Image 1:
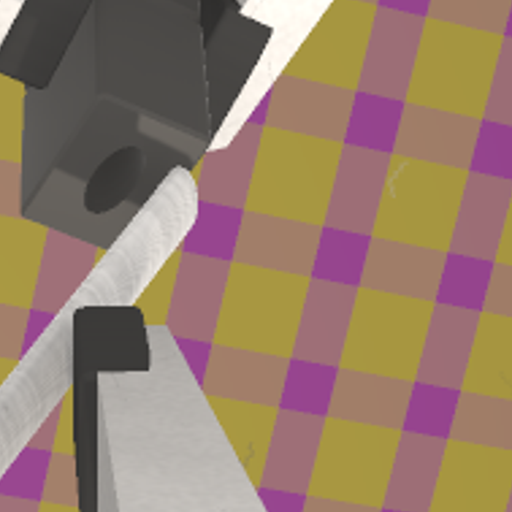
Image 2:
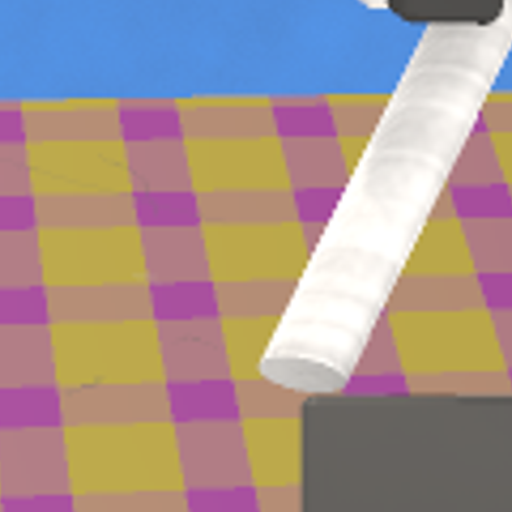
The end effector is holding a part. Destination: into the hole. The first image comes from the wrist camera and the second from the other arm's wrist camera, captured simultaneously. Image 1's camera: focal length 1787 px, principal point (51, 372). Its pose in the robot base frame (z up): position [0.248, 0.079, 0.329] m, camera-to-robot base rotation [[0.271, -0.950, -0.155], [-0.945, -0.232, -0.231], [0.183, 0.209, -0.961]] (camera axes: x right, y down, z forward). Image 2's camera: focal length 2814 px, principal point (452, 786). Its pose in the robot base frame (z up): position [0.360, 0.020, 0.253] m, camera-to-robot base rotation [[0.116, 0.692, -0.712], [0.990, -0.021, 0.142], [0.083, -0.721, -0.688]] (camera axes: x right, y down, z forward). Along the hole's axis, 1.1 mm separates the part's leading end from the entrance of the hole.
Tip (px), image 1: (180, 200)
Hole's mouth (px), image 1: (113, 180)
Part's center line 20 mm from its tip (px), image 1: (72, 339)
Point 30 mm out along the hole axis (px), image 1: (119, 420)
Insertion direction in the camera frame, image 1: [0.01, -0.72, 0.69]
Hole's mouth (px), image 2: (421, 395)
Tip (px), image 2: (301, 374)
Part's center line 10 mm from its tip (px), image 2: (383, 207)
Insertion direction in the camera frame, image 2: [0.00, 0.99, 0.14]
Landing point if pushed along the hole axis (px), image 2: (301, 395)
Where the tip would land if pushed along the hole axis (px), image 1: (180, 192)
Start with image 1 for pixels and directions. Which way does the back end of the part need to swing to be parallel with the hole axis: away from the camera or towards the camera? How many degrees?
1° towards
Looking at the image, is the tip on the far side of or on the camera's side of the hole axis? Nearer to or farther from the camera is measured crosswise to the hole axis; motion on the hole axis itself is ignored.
Far side
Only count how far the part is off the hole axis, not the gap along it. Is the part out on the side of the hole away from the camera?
Yes
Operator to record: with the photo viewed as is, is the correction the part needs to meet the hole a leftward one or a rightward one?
Leftward
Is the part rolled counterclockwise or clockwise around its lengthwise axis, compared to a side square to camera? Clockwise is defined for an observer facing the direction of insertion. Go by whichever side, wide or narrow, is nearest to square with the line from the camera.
Counterclockwise
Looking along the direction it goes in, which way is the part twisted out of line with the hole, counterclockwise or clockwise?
It's twisted 27° counterclockwise out of line.
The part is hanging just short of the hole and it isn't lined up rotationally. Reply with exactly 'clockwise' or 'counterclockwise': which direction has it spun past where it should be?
counterclockwise
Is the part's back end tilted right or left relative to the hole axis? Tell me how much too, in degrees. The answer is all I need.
30° left
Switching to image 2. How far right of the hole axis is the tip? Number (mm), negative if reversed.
-6.2
